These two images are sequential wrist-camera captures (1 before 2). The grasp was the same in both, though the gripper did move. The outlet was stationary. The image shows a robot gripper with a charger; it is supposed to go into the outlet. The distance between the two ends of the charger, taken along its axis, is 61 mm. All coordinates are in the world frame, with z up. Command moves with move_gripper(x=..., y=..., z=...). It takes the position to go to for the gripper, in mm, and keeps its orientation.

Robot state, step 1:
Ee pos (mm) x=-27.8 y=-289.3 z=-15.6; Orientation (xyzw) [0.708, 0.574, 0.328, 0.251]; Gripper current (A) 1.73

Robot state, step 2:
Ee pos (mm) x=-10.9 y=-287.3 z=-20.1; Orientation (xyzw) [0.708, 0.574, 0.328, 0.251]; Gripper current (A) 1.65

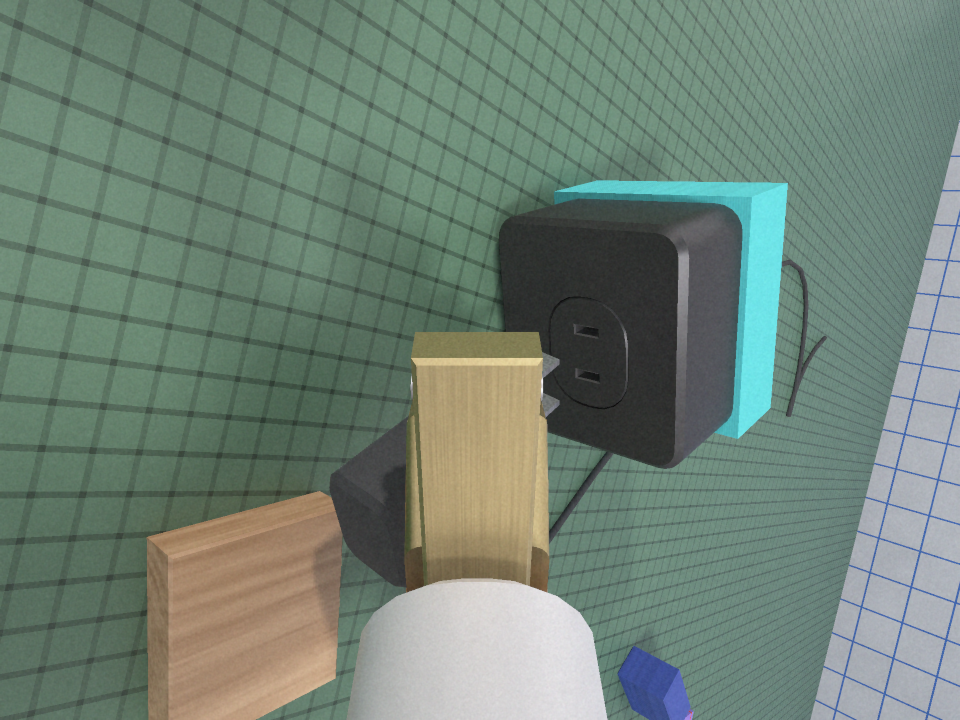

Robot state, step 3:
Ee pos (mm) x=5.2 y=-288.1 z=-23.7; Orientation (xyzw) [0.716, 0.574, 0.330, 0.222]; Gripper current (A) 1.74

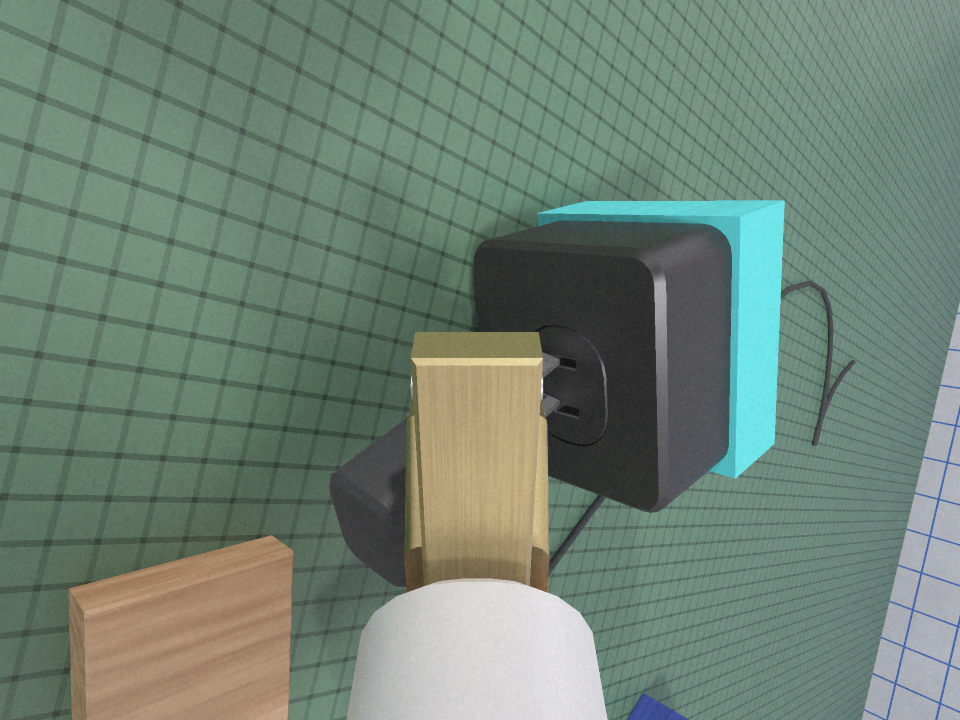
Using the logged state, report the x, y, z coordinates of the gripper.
x=5.2 y=-288.1 z=-23.7
